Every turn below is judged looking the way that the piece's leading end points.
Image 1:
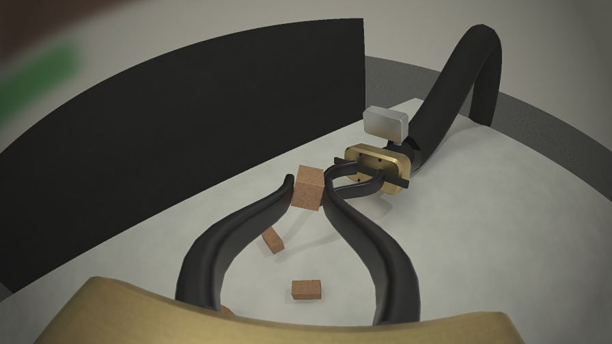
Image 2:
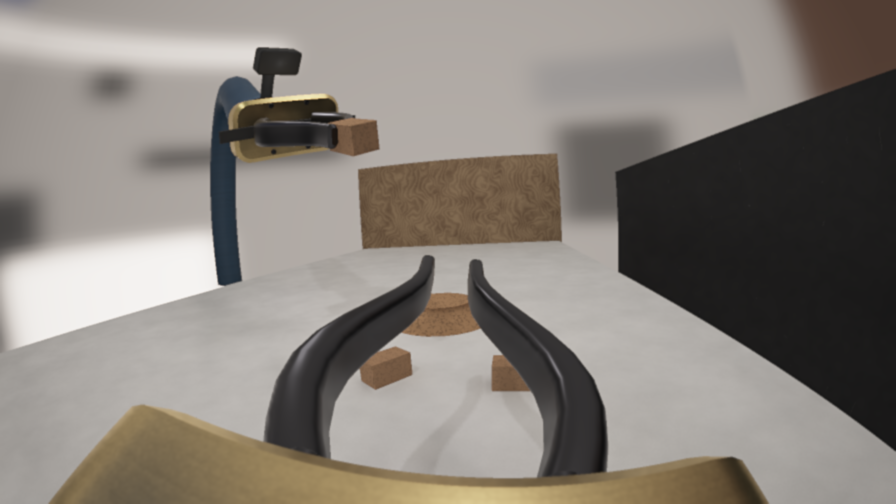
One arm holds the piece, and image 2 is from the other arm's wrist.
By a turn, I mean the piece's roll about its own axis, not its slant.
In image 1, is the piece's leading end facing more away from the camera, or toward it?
Away
